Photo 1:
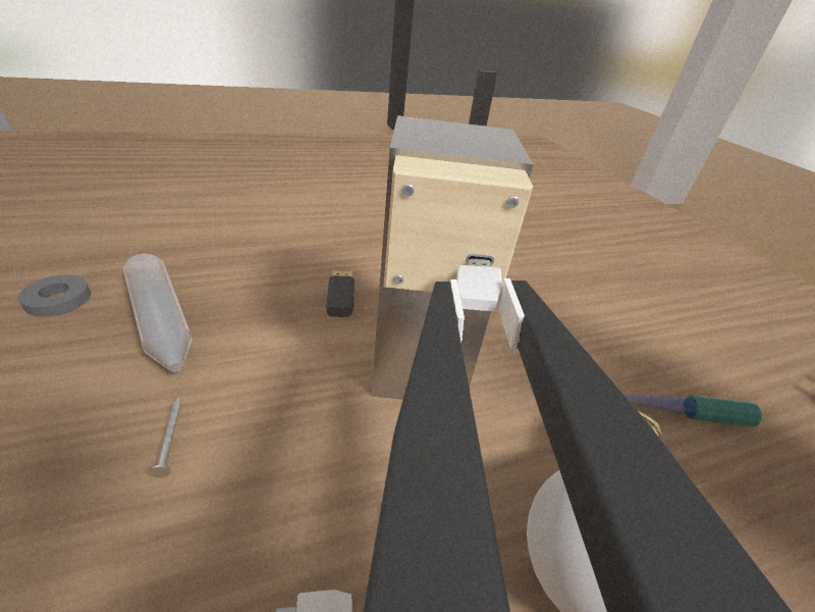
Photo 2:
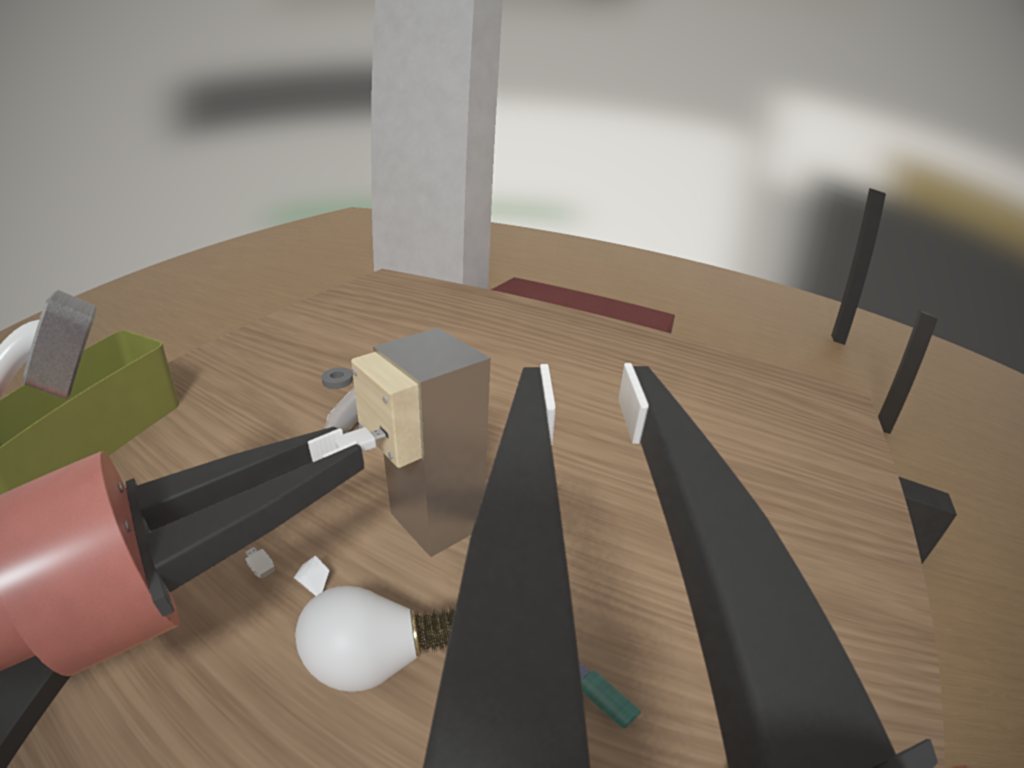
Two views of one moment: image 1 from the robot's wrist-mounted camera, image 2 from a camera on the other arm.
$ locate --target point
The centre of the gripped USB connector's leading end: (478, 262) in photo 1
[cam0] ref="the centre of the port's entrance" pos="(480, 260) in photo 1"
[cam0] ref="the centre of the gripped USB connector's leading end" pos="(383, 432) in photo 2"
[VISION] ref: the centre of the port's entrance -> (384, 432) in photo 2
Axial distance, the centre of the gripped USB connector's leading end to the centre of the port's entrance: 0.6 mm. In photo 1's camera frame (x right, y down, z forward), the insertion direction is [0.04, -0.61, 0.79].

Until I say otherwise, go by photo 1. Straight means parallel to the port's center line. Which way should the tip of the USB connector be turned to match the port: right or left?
Left
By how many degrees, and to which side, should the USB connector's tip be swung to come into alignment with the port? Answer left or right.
5.9 degrees, left
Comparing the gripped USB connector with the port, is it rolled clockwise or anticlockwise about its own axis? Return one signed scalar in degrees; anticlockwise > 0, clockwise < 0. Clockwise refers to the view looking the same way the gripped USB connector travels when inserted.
6.1
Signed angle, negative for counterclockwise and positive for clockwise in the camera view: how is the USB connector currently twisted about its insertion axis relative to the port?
-6.1°
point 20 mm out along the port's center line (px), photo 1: (485, 292)
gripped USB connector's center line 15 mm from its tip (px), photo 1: (478, 285)
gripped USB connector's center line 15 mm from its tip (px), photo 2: (356, 441)
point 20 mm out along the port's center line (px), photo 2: (350, 445)
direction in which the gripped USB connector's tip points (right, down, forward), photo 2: [0.82, -0.28, 0.51]
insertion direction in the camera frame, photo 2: [0.75, -0.31, 0.58]
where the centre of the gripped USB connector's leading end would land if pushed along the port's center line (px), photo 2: (383, 432)
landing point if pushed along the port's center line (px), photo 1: (478, 261)
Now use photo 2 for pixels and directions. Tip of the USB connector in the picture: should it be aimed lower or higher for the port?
higher
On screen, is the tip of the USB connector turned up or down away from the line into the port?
down
